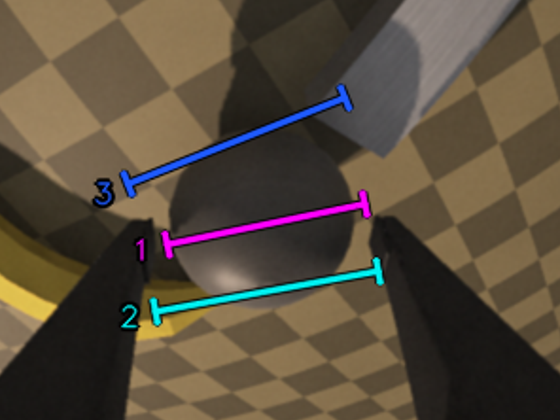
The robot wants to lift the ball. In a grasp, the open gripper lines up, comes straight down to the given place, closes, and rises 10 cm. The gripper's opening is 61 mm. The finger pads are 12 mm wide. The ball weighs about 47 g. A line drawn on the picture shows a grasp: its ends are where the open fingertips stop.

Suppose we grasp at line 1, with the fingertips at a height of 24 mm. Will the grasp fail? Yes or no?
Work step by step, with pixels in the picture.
Open fingertips: (167, 244) and (364, 204)
Way in: clear.
The fingers overlap it by 29 mm from their tips.
Width at the pads: 52 mm
Once gripped, the pads press on it head-on.
Weight: about 47 g
Center of mass: (261, 218), 6 mm horizontally from the middle of where it's gripped
The pads can hold that.
Answer: No
